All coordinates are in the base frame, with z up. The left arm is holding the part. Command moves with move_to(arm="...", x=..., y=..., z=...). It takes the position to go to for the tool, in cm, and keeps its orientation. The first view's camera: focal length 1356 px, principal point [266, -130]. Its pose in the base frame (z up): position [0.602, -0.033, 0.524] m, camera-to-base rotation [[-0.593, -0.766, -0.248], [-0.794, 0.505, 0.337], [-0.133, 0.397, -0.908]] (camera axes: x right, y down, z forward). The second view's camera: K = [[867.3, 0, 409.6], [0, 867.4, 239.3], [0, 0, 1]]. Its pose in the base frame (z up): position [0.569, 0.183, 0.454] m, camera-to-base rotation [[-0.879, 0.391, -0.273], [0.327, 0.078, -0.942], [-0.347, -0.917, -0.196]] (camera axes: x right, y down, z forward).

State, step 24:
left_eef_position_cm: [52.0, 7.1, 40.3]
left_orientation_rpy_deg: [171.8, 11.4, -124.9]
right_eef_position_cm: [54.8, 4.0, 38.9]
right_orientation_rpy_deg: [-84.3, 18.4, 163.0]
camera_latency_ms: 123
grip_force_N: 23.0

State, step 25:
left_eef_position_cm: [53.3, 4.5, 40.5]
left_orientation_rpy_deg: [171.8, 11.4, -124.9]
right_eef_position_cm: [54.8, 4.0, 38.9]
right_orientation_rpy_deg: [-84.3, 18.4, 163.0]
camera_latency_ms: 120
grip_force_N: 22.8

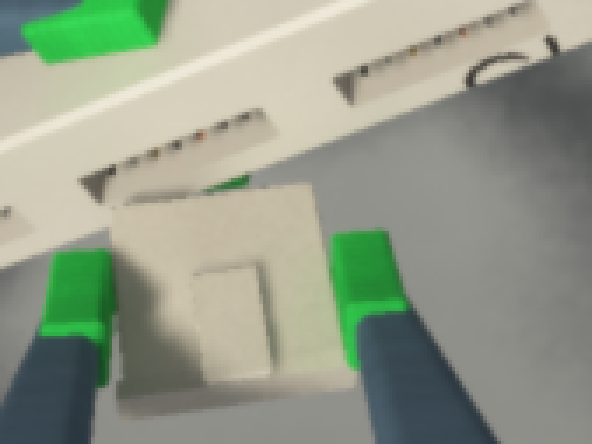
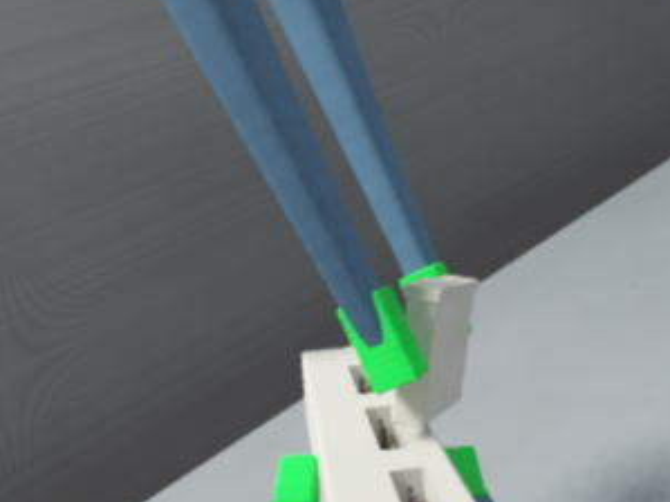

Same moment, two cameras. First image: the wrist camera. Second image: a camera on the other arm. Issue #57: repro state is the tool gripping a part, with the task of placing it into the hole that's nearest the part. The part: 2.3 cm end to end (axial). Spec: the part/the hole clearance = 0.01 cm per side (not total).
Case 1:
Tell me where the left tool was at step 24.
[52.0, 7.1, 40.3]
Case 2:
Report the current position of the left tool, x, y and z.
[53.3, 4.5, 40.5]
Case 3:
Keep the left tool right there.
move_to(arm="left", x=53.3, y=4.5, z=40.5)
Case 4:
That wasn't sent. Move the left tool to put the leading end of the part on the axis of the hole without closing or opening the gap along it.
move_to(arm="left", x=54.0, y=4.4, z=40.7)
